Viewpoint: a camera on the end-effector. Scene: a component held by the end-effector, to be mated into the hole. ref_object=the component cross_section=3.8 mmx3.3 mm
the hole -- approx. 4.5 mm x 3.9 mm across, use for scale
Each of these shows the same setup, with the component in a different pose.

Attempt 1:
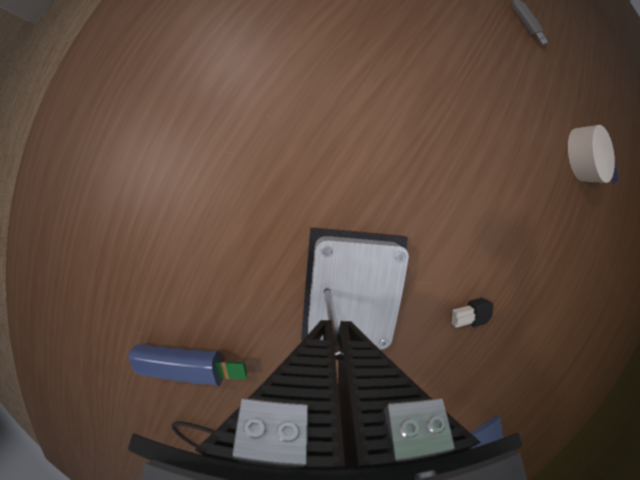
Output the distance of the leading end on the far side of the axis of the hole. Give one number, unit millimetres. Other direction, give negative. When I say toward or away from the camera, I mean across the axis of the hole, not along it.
0.0

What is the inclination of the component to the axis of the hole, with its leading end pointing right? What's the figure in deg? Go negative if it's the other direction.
0
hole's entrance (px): (327, 291)
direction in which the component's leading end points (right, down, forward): [-0.04, -0.18, 0.98]

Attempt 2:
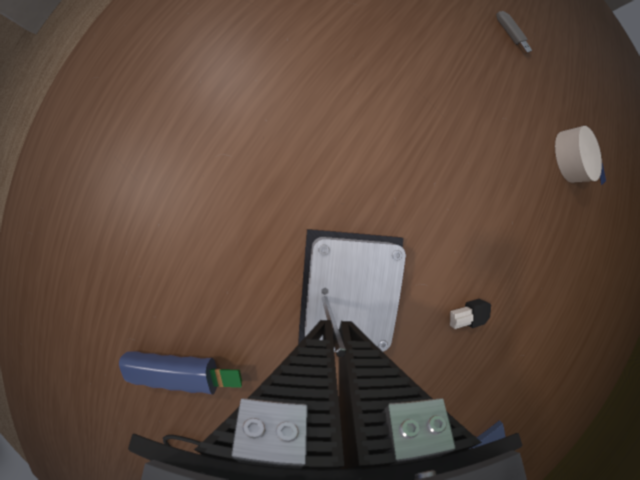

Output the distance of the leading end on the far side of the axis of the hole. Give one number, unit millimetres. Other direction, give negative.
3.7

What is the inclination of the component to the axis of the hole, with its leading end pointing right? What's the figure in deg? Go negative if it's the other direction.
0
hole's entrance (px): (324, 291)
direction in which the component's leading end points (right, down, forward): [-0.08, -0.10, 0.99]
